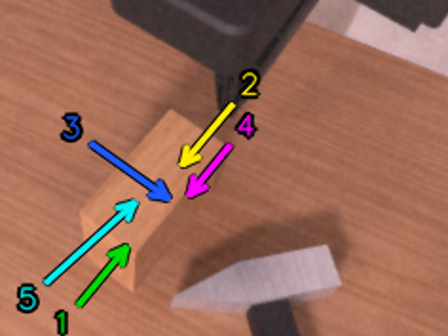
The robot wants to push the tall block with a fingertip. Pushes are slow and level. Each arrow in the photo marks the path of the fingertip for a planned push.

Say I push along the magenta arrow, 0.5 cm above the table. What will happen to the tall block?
It slides along with almost no turn.
